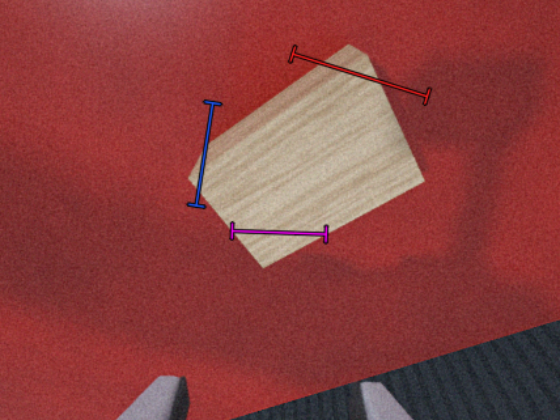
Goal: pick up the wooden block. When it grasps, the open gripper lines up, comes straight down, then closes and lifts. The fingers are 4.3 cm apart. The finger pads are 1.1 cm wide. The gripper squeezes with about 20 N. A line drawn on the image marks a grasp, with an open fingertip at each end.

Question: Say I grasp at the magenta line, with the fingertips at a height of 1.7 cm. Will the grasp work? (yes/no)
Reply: no
